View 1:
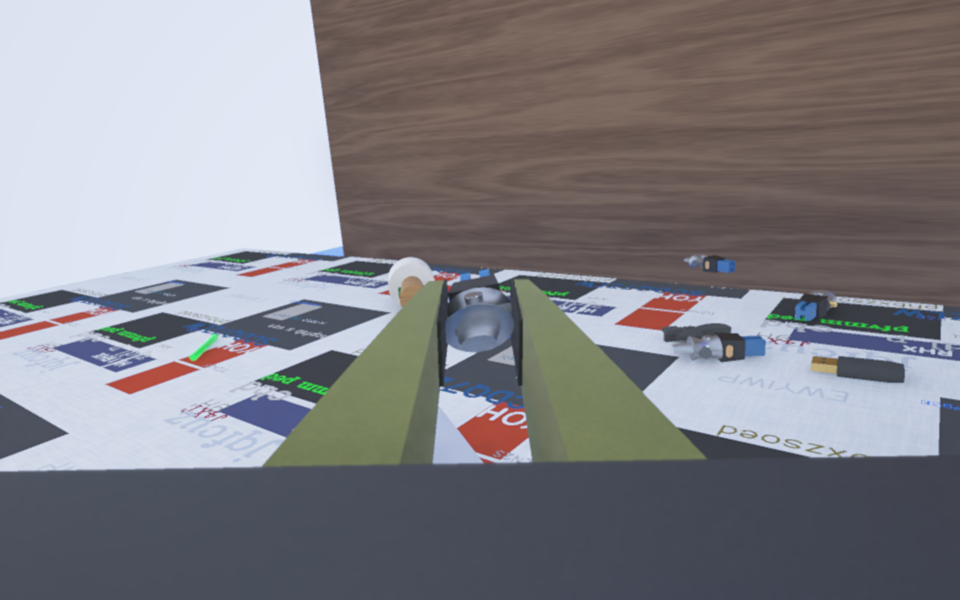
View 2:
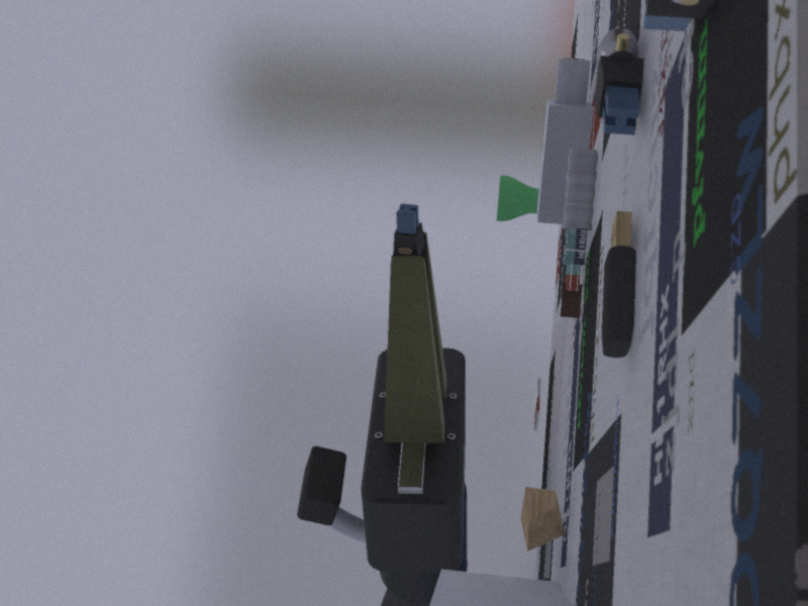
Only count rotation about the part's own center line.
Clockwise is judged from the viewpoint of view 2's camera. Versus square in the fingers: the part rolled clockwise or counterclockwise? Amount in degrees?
11° clockwise
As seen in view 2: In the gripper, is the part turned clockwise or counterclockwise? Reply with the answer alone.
Clockwise
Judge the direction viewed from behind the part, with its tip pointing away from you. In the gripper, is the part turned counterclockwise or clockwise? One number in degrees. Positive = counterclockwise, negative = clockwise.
11
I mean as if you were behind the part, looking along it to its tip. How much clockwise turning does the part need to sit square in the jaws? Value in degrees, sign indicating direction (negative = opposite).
11
